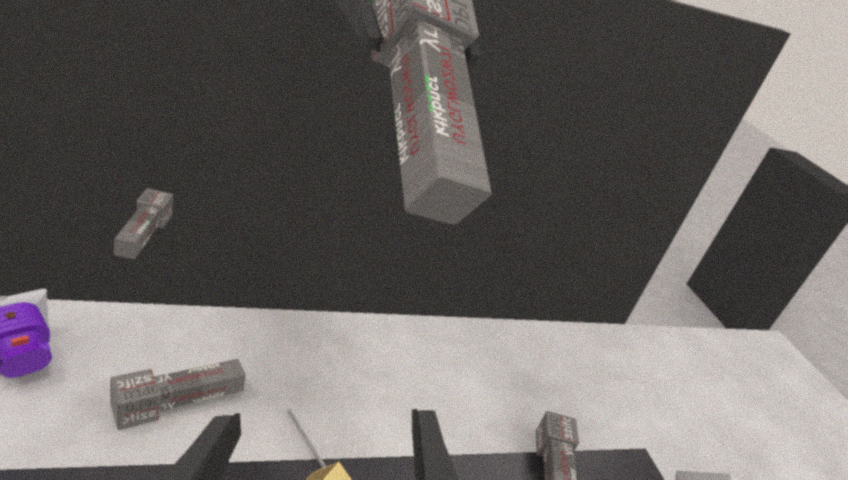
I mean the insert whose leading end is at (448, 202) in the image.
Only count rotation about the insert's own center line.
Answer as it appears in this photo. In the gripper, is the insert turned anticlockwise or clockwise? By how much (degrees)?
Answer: Clockwise, 16°

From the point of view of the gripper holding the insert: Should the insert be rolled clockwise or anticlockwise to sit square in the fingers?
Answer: Clockwise

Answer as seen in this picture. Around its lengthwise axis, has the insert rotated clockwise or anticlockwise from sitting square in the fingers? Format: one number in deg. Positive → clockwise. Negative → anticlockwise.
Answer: 16
